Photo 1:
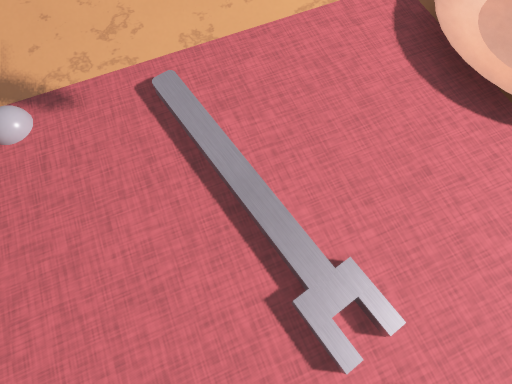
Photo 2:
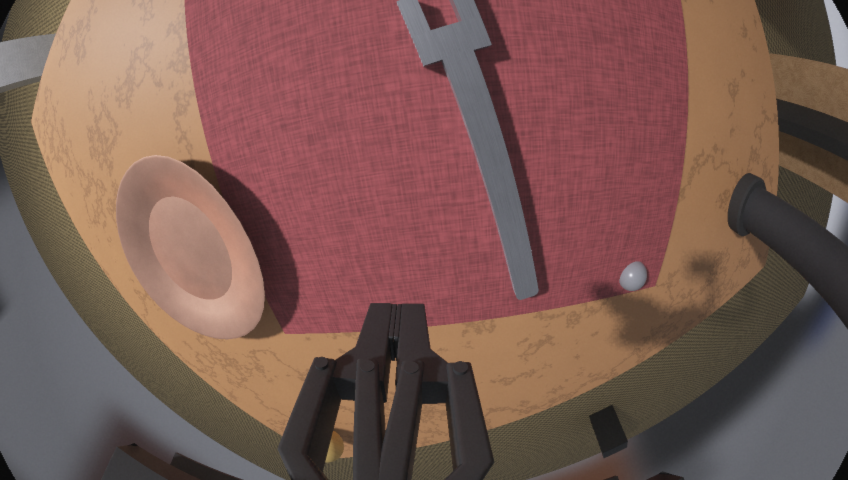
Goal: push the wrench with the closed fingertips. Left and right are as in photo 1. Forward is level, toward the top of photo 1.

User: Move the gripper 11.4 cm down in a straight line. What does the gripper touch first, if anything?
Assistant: Nothing
